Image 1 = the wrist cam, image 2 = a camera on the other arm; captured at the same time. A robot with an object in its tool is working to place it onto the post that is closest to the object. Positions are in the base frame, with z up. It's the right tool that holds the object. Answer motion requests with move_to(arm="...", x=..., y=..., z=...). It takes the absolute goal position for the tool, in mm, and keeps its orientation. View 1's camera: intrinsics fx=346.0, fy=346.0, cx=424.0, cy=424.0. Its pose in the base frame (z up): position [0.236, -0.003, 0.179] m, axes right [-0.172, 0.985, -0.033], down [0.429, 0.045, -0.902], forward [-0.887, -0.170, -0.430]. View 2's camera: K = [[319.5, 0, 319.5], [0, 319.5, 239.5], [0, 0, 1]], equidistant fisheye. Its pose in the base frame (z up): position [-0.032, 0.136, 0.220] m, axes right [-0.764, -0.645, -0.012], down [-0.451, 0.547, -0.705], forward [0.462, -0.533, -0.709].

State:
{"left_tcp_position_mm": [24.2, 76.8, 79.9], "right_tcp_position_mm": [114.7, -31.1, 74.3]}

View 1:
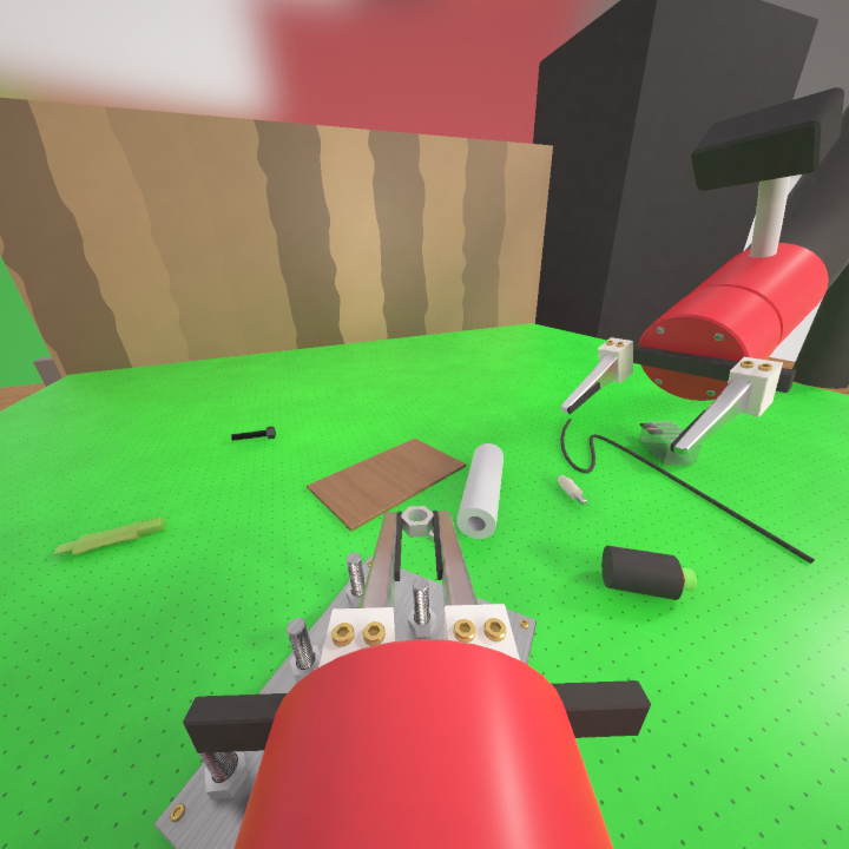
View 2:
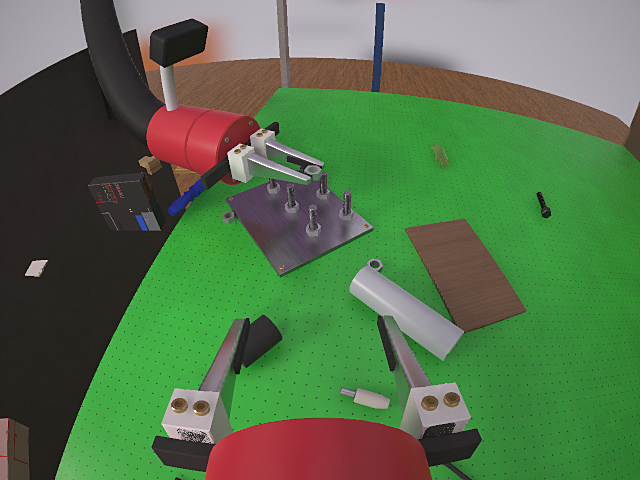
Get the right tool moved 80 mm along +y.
move_to(arm="right", x=114.7, y=48.9, z=74.3)
